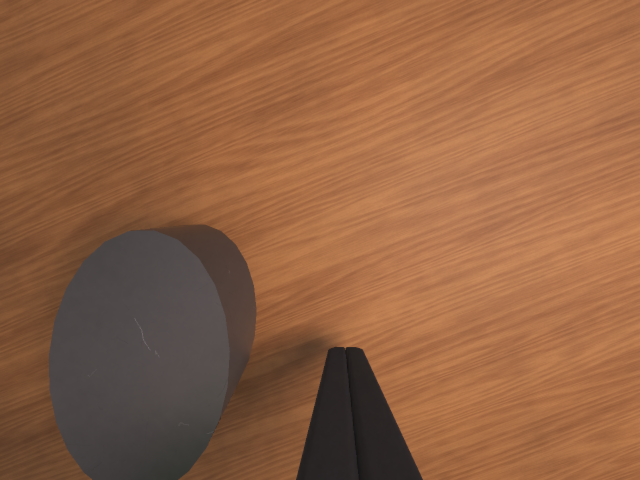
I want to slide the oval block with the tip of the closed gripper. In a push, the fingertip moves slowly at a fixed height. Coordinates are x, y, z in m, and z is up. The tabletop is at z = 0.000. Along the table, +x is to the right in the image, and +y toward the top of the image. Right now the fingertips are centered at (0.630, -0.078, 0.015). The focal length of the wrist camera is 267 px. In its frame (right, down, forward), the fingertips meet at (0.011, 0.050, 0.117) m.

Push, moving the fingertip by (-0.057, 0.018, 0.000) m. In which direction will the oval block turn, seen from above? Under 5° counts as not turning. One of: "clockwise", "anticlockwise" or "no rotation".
anticlockwise
